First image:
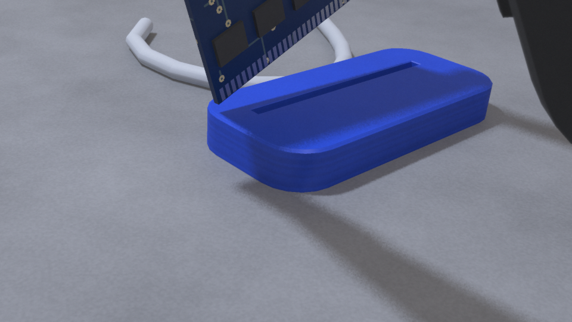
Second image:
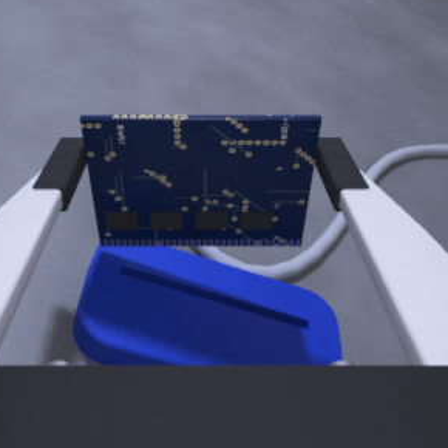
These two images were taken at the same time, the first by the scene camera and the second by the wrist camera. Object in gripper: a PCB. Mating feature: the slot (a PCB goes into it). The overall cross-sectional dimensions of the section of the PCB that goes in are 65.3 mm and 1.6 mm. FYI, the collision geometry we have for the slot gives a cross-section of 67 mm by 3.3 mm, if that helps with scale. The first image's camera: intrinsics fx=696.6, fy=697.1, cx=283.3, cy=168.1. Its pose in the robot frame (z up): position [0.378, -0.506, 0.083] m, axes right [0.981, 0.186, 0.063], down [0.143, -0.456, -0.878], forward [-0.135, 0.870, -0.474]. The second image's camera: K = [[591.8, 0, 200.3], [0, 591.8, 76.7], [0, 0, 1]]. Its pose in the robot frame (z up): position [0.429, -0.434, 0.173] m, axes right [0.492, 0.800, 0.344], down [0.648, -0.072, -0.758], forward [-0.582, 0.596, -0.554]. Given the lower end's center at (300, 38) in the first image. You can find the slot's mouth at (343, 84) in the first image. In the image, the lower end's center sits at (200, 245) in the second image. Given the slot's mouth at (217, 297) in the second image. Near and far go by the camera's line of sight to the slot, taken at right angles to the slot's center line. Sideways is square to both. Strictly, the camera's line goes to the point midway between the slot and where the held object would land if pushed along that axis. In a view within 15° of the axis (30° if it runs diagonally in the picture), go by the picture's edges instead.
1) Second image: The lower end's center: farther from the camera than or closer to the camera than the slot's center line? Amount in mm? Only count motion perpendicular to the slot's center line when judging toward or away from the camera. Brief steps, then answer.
The second image: lower end at (200, 245), slot at (217, 297)
The first image: lower end at (300, 38), slot at (343, 84)
Let g be the gap along the axis, d the offset away from the second image's camera, and s the offset to the right in the second image
s ≈ -13.4 mm
In the second image it looks 10.1 mm out along the axis: 0.63 g + 0.77 d + 0.04 s = 10.1
In the first image it looks 11.3 mm out along the axis: 0.93 g + 0.32 d + 0.17 s = 11.3
Solving: g = 13.7 mm, d = 2.6 mm
Answer: 2.6 mm farther
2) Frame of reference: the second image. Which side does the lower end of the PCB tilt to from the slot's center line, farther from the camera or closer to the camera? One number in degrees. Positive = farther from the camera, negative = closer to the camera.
10
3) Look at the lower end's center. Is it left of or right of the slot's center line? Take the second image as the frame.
left
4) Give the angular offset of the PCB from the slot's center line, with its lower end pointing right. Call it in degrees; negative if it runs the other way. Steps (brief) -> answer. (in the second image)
Lower end at (200, 245)
50 mm back along its center line: (200, 131)
If it were straight, that would be at (262, 137)
The difference has a component of 54.2 px left
At about 3.6 px/mm, that's 54.2 / 3.6 = 15.1 mm
Its tail end leans asin(15.1 / 50) = 18° that way, so its lower end points right
Answer: 18
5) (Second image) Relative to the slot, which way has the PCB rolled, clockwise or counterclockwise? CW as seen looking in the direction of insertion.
counterclockwise
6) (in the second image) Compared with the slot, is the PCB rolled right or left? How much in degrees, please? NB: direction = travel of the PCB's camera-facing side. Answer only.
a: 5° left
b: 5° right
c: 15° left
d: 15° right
b
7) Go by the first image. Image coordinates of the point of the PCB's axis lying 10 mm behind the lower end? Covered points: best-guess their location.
(294, 6)
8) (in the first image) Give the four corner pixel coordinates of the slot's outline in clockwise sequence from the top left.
(250, 109), (411, 60), (419, 63), (258, 113)
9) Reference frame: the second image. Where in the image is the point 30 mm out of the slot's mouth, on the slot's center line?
(252, 242)
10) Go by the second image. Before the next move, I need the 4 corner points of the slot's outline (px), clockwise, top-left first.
(122, 264), (309, 320), (309, 329), (120, 272)
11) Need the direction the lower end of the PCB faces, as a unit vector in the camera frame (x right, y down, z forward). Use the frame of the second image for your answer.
[0.00, 0.80, 0.60]
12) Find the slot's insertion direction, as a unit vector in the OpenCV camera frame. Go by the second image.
[-0.34, 0.76, 0.55]
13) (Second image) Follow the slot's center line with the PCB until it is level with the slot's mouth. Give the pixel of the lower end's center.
(187, 269)
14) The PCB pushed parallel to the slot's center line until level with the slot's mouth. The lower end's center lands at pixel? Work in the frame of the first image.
(296, 84)
